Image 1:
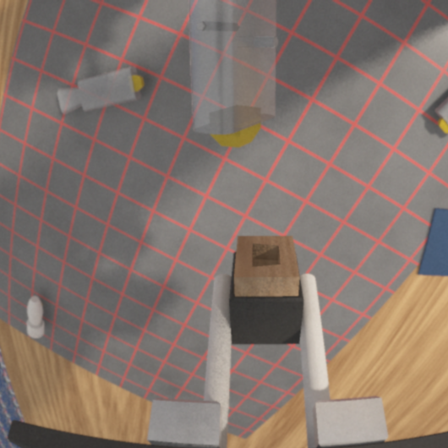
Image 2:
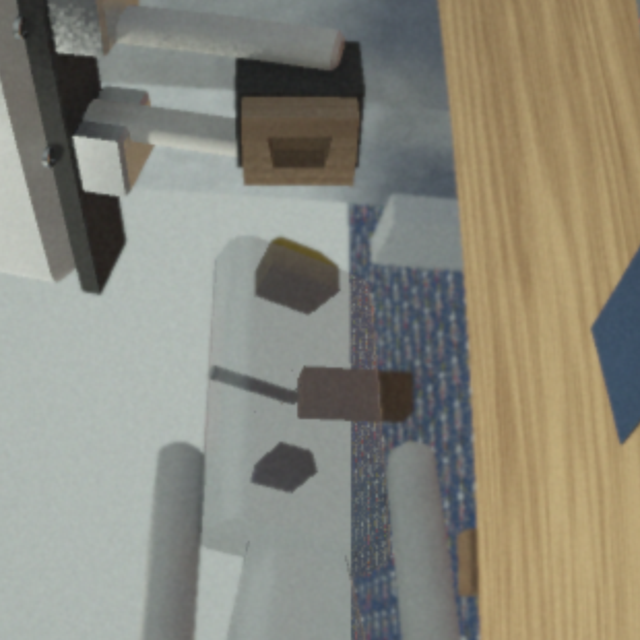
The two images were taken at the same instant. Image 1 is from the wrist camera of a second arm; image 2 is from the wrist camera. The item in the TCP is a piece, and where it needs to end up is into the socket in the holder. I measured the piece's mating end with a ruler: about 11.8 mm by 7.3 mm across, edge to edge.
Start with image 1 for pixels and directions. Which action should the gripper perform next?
Roll the piece 29.0° counterclockwise, as seen from its tail end. Move the piece 7 mm right and 2 mm away from the camera. Then guide it straight in.
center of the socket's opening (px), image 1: (266, 254)
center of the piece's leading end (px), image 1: (237, 143)
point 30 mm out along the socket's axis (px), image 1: (267, 150)
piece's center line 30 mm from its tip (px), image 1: (235, 16)
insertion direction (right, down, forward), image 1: [0.00, 0.87, 0.49]
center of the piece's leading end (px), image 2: (293, 251)
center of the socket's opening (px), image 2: (299, 152)
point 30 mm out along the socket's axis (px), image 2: (302, 272)
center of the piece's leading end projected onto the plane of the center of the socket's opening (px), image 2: (291, 122)
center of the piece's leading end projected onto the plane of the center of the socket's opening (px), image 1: (240, 257)
